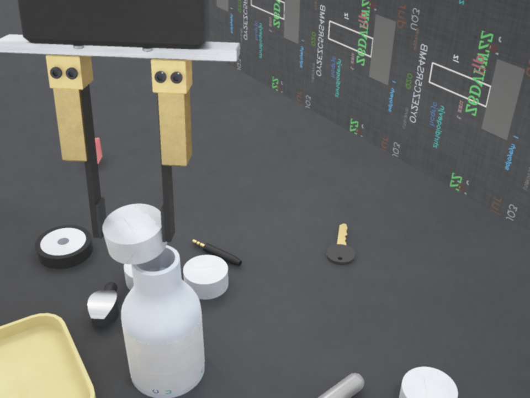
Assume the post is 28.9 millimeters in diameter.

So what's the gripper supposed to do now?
Swing the grasped workpiece's rear end 4° to the right and 4° away from the viewer, pivoting on its leading end. Shift the grasped workpiece 8.9 mm to the right and 2.3 mm toward the viewer. Then push it straight on.

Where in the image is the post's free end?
(155, 258)

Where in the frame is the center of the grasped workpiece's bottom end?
(137, 243)

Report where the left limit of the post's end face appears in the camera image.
(131, 261)

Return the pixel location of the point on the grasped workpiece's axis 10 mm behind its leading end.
(134, 231)

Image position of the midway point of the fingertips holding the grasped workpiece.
(134, 235)

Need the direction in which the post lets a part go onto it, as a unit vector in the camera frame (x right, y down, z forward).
[-0.01, 0.82, 0.57]

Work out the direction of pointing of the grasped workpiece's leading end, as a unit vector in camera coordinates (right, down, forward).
[0.05, 0.76, 0.64]

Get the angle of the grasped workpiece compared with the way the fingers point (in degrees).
14

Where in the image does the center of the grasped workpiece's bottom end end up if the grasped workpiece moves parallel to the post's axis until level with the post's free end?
(139, 258)

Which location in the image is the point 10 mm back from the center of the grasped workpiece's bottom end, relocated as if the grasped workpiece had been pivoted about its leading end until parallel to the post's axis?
(136, 230)
